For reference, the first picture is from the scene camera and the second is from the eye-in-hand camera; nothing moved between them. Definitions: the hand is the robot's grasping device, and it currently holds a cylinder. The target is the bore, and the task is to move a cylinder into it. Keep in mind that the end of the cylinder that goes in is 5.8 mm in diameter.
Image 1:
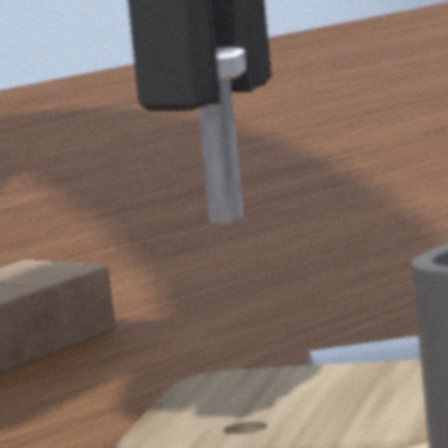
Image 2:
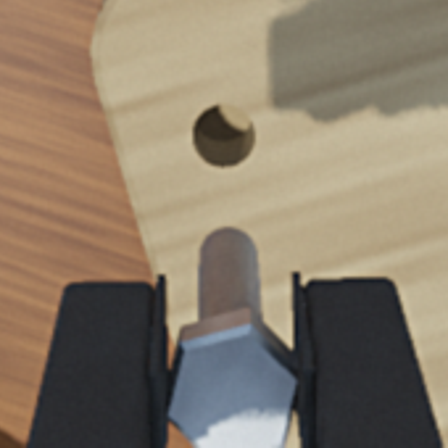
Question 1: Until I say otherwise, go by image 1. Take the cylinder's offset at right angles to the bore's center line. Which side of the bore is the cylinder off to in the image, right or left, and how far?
Right, 0.6 mm

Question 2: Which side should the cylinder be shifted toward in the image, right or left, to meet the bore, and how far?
Left, 0.6 mm
